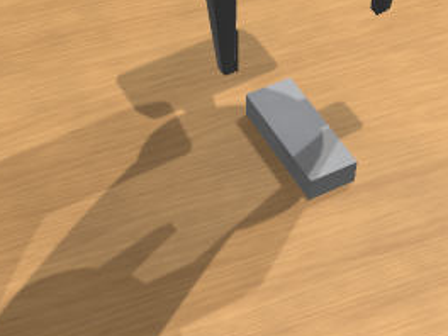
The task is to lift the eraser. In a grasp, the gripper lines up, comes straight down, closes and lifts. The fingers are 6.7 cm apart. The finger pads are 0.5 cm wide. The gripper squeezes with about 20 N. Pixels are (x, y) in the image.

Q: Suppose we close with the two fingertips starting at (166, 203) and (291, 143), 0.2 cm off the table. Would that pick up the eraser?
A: No
